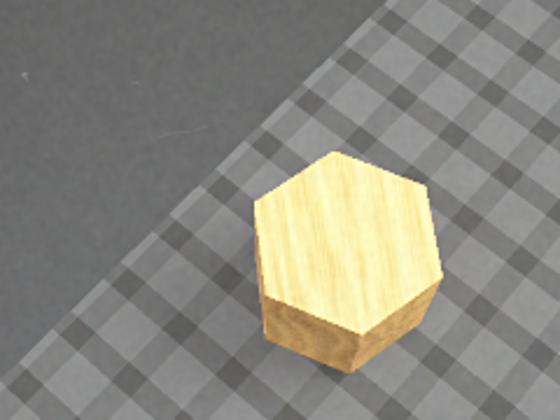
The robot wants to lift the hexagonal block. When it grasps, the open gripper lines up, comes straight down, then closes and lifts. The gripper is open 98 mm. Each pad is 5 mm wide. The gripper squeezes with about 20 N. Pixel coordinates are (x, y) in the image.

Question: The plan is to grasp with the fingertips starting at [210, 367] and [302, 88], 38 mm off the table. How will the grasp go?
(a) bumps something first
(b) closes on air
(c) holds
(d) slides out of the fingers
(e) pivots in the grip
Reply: d
